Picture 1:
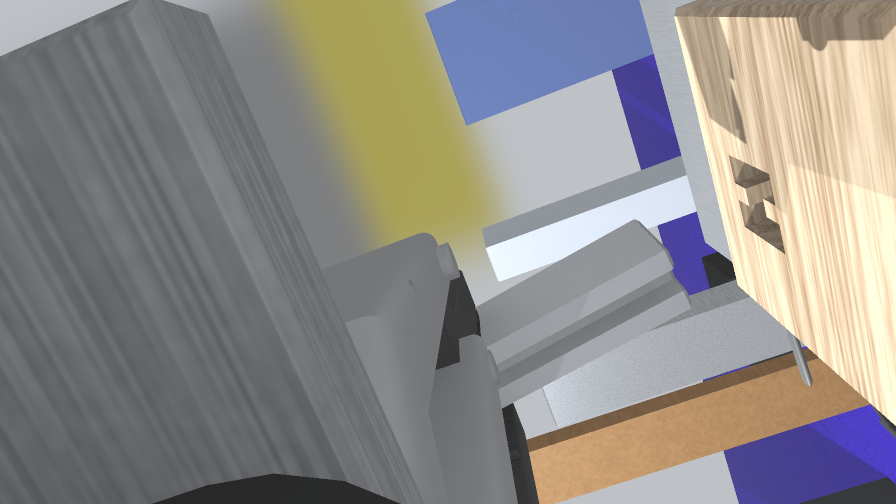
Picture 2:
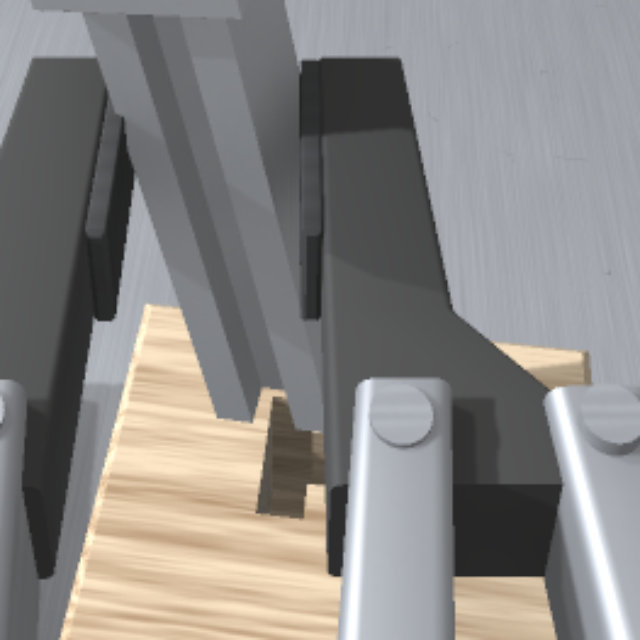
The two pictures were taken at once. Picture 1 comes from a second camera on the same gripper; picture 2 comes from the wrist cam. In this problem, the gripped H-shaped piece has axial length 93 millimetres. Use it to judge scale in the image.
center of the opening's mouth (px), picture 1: (755, 202)
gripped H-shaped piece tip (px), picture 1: (665, 260)
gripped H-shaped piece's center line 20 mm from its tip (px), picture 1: (567, 313)
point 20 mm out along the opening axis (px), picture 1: (647, 241)
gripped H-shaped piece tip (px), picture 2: (289, 373)
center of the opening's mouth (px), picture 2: (324, 459)
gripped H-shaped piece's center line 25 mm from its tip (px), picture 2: (250, 233)
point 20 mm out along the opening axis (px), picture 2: (327, 359)
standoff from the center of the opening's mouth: 18 mm
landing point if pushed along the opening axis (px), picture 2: (288, 463)
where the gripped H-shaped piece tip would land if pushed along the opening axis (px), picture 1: (763, 226)
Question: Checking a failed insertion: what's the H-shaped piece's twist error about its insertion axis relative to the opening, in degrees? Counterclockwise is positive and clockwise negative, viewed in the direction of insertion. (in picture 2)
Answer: -7°
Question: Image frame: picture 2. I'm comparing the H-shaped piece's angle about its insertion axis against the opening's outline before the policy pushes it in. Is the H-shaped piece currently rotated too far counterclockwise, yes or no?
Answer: No.
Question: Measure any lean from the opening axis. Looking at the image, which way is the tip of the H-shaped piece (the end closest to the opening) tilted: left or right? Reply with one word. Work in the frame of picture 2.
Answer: right
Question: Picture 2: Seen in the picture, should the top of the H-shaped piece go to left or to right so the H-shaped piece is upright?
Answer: right
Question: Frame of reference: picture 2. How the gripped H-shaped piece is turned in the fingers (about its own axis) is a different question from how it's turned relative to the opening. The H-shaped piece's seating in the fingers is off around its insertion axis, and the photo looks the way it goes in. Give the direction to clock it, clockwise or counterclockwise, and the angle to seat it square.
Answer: counterclockwise, 14°
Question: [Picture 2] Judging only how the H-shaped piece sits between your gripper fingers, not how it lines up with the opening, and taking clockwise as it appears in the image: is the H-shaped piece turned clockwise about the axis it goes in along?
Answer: Yes
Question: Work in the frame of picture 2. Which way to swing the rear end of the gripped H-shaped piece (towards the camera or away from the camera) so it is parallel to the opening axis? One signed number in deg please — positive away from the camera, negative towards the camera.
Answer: 1
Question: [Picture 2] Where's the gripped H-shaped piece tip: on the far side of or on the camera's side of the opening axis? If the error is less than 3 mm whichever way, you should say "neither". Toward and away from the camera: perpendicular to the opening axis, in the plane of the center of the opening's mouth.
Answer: neither
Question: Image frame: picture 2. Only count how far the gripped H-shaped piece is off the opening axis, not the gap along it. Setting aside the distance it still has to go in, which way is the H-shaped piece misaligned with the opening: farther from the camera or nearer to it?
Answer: Nearer
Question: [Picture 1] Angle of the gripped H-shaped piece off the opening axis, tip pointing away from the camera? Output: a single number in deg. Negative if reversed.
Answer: -3
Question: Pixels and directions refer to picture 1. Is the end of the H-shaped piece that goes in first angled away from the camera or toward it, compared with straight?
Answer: toward
